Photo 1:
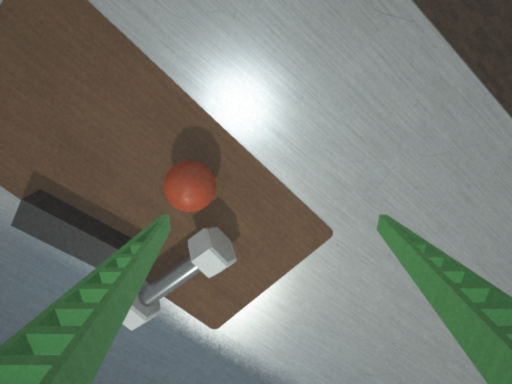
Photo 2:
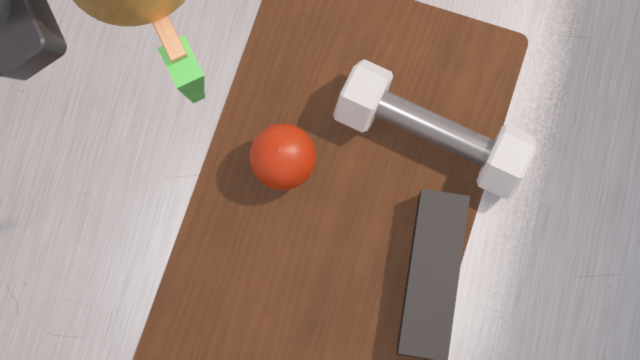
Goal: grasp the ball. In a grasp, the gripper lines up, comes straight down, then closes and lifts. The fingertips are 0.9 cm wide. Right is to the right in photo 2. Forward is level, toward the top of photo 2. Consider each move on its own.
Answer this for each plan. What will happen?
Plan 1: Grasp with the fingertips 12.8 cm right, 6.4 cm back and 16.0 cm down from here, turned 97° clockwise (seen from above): A finger hits the ball on the way in.
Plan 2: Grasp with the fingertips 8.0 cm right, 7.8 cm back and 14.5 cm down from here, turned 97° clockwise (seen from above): A finger catches its edge, and pushes it aside.
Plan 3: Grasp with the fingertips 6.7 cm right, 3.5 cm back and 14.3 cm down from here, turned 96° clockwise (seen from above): It slips out as the fingers close.
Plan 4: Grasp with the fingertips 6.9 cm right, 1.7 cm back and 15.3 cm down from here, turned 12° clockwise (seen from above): A finger hits the ball on the way in.
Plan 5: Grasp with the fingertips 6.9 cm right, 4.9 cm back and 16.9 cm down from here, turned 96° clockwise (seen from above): It's held firmly, and lifts cleanly.
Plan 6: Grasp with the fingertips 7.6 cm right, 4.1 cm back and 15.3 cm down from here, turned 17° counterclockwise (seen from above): It's held firmly, and lifts cleanly.
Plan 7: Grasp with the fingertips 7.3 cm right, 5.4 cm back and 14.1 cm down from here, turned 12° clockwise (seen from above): It slips out of the fingers as they lift.
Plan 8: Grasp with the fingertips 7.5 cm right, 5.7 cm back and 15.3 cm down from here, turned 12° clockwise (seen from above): It's held firmly, and lifts cleanly.
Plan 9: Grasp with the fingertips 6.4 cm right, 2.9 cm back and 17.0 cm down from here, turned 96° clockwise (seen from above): A finger hits the dumbbell on the way in.
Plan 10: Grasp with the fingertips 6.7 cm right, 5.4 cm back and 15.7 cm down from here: It's held firmly, and lifts cleanly.
